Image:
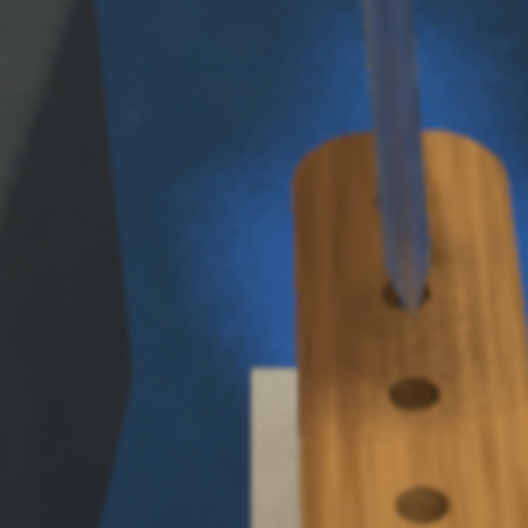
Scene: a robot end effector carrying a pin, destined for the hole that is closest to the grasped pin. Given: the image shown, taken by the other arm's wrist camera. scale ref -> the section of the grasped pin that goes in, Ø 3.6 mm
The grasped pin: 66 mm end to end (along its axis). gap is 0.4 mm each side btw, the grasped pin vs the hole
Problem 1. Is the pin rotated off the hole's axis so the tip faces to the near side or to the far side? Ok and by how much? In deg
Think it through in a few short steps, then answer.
If it were straight, the pin would be seen about 51° from end-on
It's seen about 52° from end-on
Its rear end leans 52 - 51 = 1° to the far side, so its tip points to the near side
So: Near side, 1°

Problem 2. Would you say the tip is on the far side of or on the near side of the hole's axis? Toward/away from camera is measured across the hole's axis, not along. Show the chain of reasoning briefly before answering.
Tip at x=411, y=316, hole at x=413, y=394
Gap along the axis ≈ 11.7 mm
Pushed straight in, it lands at x=411, y=429
Its miss has a component of 35.2 px to the near side
Scale that way ≈ 8.19 px/mm
Offset = 35.2 / 8.19 = 4.3 mm
So: Near side

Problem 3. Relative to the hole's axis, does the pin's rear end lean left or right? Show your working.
Tip at x=411, y=316
20 mm back along its center line: x=395, y=101
If it were straight, that would be at x=413, y=103
The difference has a component of 18.2 px left
At about 13.78 px/mm, that's 18.2 / 13.78 = 1.3 mm
Its rear end leans asin(1.3 / 20) = 4° that way, so its tip points right
So: Left
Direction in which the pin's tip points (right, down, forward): [0.06, 0.79, 0.61]
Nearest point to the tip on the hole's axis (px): x=414, y=282
